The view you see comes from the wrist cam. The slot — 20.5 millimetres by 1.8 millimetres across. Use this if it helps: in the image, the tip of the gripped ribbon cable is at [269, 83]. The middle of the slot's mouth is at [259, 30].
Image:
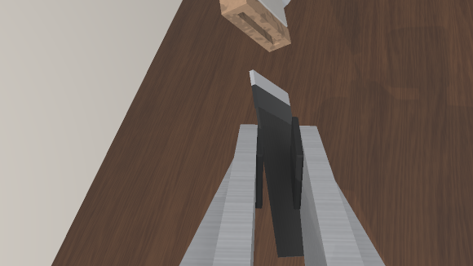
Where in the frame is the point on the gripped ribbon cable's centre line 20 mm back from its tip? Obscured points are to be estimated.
[282, 155]
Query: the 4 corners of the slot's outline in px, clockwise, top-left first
[236, 15], [242, 12], [278, 43], [273, 45]
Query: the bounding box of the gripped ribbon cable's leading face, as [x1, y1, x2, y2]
[249, 69, 287, 94]
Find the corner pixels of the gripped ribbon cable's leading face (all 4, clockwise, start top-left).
[249, 71], [253, 69], [287, 93], [284, 94]
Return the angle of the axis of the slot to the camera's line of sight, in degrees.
59
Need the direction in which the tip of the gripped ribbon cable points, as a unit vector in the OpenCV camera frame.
[-0.15, -0.88, 0.45]
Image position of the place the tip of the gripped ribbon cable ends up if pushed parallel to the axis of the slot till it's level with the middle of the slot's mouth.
[261, 37]
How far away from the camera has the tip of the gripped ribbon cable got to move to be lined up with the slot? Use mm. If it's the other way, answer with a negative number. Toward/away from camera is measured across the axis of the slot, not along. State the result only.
-4.1
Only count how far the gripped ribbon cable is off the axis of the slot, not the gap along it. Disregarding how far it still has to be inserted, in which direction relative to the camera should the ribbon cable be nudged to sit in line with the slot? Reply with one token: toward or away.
toward
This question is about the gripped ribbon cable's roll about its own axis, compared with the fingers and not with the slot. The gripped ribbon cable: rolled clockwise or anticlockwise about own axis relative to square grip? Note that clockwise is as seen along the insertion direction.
anticlockwise
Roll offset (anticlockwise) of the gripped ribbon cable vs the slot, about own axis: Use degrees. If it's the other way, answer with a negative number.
0
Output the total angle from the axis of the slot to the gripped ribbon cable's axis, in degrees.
1
